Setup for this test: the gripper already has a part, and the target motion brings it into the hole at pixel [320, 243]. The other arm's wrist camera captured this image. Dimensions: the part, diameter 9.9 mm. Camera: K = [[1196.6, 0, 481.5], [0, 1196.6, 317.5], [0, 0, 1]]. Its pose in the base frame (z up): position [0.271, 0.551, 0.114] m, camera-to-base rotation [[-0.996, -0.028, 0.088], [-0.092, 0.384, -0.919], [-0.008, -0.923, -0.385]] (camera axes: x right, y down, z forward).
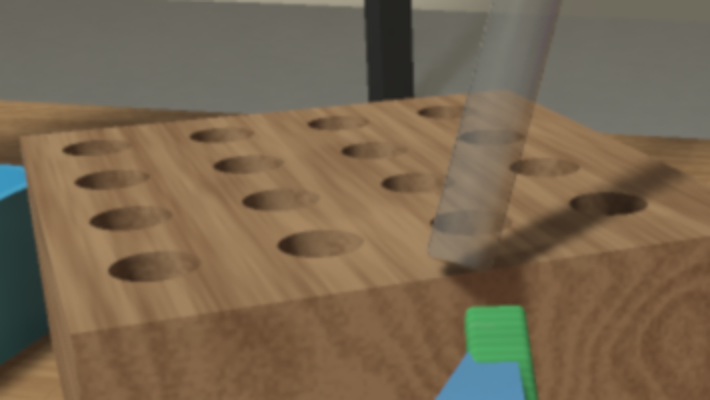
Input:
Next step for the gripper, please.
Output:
Swing the part's tail end 17 degrees to the left and 22 degrees nearer to the camera, pivoting on its lower end. Move the part 2.1 cm to the left and 1.9 cm further from the camera. Then push it straight in.
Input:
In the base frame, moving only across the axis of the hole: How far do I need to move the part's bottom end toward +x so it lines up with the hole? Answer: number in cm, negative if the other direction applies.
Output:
2.4
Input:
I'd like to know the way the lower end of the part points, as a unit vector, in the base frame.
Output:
[0.22, 0.41, -0.88]
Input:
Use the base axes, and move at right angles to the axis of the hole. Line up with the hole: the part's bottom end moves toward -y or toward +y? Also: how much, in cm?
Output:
-y, 1.5 cm
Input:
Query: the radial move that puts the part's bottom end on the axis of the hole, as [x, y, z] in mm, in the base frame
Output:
[23.7, -14.6, 0.0]
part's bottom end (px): (457, 265)
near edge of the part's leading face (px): (463, 264)
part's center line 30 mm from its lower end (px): (509, 67)
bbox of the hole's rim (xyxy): [277, 229, 363, 257]
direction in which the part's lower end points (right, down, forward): [-0.25, 0.97, -0.02]
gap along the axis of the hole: 0.2 cm
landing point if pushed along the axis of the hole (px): (458, 279)
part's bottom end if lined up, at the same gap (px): (319, 229)
